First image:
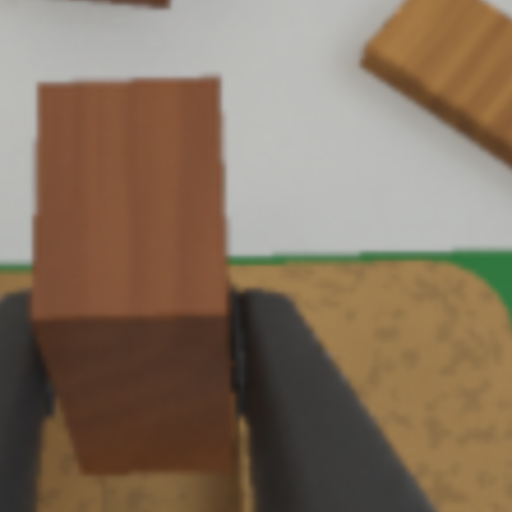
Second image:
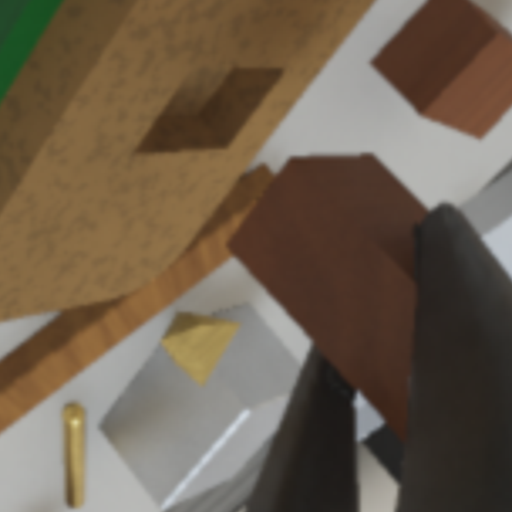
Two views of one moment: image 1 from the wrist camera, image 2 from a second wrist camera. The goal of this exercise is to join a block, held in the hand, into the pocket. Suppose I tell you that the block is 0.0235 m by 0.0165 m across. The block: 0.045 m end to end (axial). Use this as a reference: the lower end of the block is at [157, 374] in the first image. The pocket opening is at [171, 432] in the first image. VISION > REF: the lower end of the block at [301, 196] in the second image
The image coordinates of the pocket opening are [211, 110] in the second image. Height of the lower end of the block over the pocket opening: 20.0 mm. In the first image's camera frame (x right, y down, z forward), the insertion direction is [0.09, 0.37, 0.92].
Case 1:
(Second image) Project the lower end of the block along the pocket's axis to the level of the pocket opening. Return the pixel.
[217, 102]
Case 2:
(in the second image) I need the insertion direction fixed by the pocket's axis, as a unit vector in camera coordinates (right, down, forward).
[-0.62, -0.73, 0.28]
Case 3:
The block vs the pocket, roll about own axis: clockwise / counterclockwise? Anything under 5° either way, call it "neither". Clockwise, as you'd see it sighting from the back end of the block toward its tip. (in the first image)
neither
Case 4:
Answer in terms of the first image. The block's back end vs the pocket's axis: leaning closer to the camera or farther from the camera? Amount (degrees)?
0°
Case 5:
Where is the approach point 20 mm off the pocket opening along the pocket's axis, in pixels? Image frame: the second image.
[294, 204]
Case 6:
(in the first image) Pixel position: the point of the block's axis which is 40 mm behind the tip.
[132, 217]
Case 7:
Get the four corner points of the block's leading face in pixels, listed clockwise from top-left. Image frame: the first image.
[85, 281], [229, 278], [232, 473], [82, 475]
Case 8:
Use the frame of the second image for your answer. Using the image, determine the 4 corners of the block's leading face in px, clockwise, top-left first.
[290, 154], [372, 152], [310, 232], [224, 245]
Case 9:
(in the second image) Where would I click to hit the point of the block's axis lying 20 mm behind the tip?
[394, 294]
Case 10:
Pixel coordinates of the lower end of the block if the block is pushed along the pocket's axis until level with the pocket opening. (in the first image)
[159, 432]
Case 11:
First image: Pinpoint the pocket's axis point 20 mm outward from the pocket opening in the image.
[171, 374]
